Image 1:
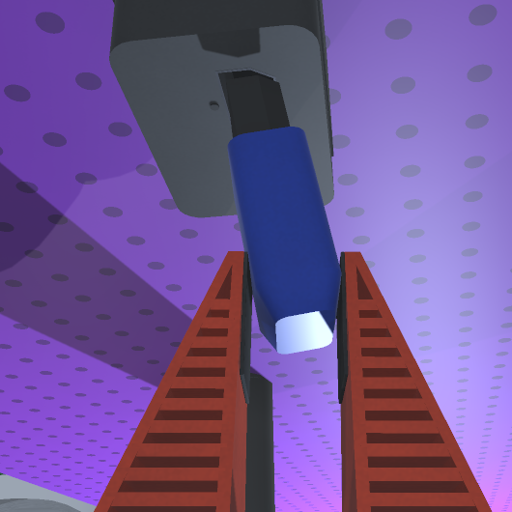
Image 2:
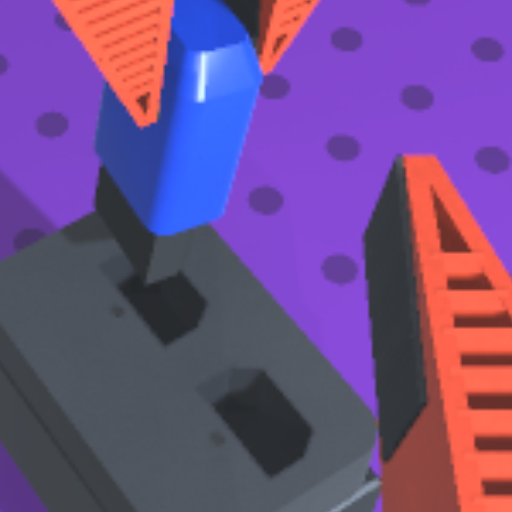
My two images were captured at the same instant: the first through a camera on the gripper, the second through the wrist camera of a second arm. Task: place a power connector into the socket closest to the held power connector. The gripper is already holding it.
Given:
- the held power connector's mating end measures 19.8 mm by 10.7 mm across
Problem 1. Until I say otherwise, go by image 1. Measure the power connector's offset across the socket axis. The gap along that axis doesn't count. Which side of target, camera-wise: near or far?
Near.
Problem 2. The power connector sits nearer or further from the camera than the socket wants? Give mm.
Nearer, 7.0 mm.
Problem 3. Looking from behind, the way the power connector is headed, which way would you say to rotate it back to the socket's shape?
Counterclockwise.
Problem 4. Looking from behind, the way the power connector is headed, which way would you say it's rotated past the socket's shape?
Clockwise.
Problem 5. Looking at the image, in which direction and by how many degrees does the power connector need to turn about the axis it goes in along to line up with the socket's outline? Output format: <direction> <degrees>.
counterclockwise 6
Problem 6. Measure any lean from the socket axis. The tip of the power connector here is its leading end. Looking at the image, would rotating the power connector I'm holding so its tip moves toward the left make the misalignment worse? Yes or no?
Yes
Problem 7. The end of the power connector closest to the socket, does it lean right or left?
It leans left.
